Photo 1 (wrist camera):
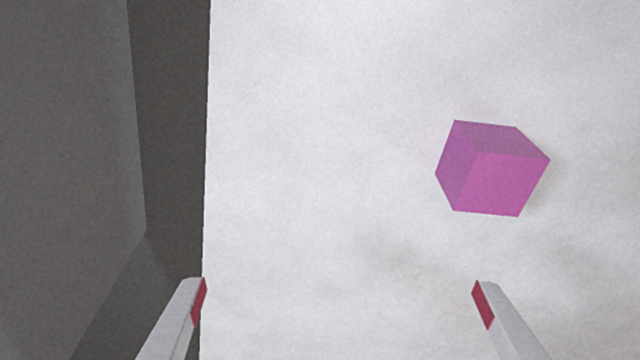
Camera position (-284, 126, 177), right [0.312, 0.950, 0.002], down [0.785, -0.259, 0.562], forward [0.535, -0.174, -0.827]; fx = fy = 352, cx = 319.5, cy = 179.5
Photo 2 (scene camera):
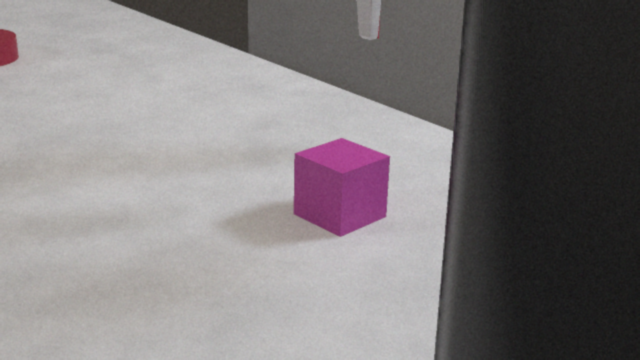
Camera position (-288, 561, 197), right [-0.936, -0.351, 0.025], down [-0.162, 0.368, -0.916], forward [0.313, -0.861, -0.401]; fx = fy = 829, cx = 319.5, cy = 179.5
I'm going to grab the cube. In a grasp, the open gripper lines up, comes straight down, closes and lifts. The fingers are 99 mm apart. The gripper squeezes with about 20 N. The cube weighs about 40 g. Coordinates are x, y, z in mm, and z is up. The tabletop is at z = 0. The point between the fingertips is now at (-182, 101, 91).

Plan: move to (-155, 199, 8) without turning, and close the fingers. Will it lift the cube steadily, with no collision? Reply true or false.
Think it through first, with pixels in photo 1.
Open fingertips: (426, 156) and (603, 159)
Their height above the table: 8 mm
Way in: clear.
The fingers overlap it by 27 mm from their tips.
Width at the pads: 35 mm
Once gripped, the pads press on it head-on.
Weight: about 40 g
Center of mass: (485, 167), 1 mm horizontally from the middle of where it's gripped
The pads can hold that.
Answer: true

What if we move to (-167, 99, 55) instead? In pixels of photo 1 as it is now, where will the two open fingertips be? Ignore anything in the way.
(237, 241) and (444, 244)

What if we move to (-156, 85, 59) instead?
(219, 269) and (420, 272)

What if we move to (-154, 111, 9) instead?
(280, 199) and (444, 201)

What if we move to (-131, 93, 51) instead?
(258, 285) and (440, 287)

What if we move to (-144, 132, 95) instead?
(318, 333) and (562, 336)

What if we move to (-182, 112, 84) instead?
(238, 261) and (496, 265)

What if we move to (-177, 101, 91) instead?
(212, 291) and (474, 294)
